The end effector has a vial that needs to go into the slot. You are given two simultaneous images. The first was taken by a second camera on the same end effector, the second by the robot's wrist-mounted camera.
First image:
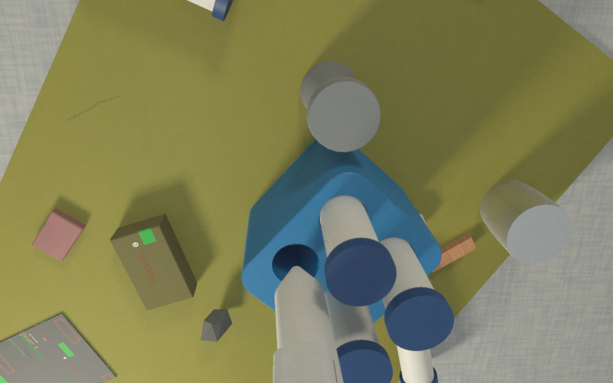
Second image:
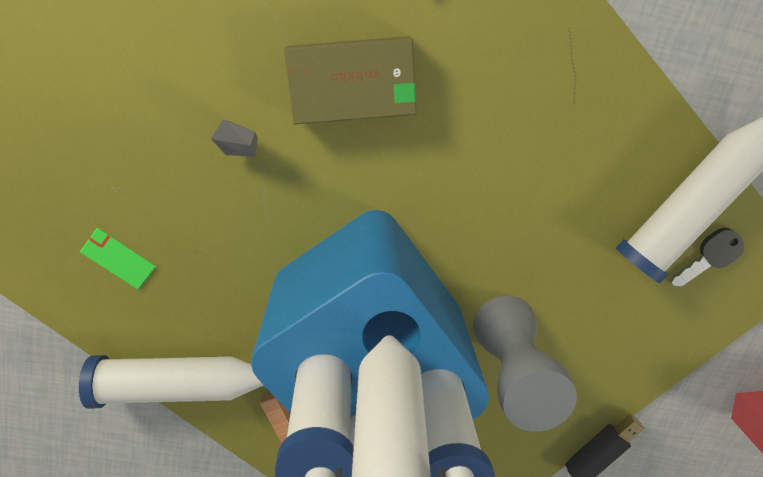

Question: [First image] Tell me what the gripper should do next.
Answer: Swing the vial's rear end 2 degrees toward the viewer, pivoting on its tip. Move the vial 1.0 mm toward the viewer. Then push it straight in.
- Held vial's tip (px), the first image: [296, 270]
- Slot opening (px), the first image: [295, 264]
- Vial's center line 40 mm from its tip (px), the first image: [304, 331]
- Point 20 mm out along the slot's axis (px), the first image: [297, 289]
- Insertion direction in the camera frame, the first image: [-0.06, -0.38, 0.92]
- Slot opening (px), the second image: [391, 336]
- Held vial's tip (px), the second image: [389, 341]
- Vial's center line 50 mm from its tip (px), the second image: [390, 440]
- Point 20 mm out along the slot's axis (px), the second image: [394, 367]
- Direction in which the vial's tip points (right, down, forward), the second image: [0.01, -0.40, 0.92]
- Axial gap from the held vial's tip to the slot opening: 3.6 mm
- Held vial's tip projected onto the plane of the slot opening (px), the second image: [388, 336]
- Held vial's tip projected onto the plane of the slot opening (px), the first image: [295, 266]
